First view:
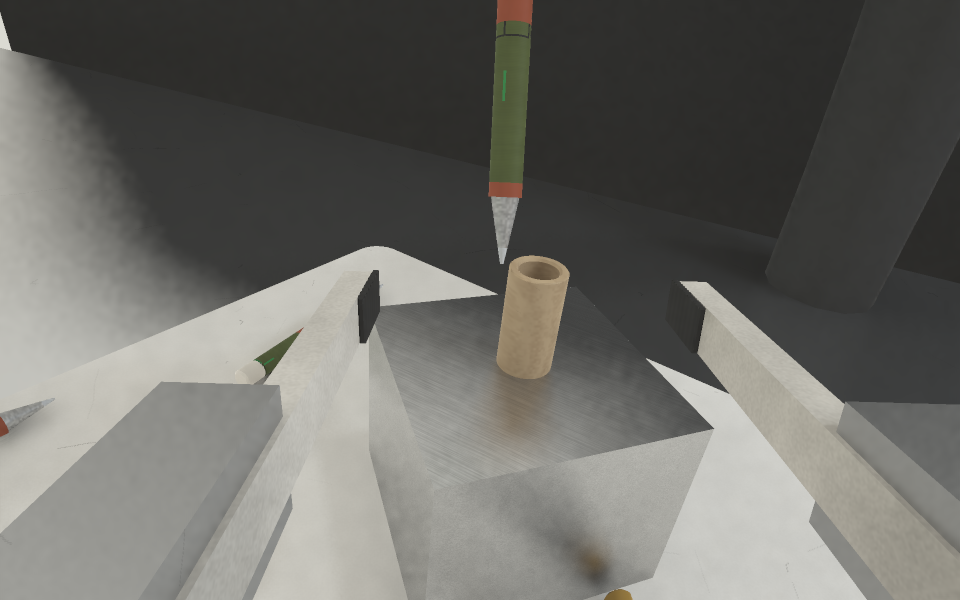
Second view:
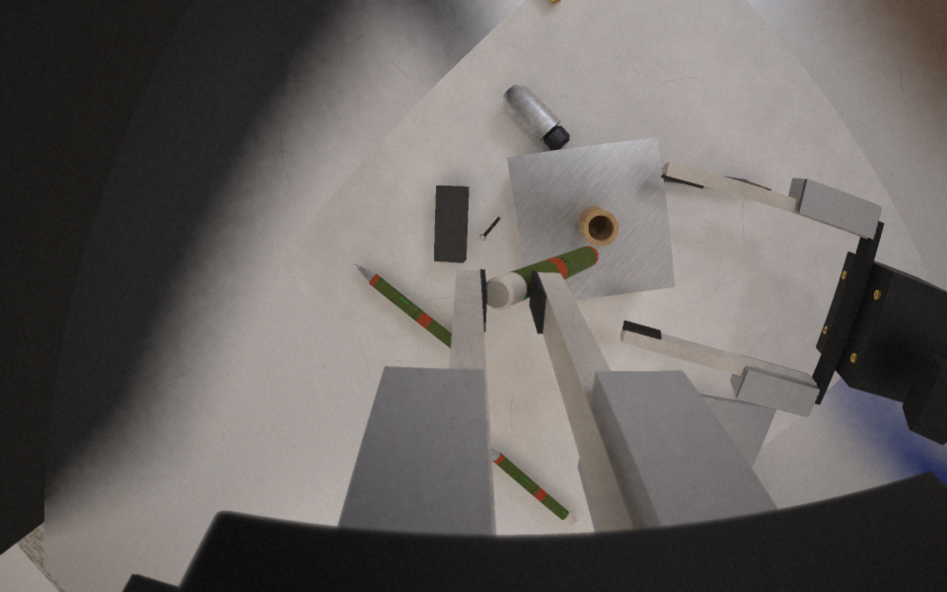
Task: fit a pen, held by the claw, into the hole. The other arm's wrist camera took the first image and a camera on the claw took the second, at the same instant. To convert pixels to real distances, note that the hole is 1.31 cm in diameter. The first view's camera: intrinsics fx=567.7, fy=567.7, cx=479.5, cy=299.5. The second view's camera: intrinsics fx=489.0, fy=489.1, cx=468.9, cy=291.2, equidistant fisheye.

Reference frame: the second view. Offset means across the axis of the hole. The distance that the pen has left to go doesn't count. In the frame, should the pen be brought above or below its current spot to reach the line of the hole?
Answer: Above

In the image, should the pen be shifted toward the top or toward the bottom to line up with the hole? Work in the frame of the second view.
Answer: Toward the top

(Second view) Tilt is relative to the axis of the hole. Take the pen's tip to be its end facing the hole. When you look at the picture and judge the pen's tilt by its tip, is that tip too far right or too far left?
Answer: The tip is too far right.
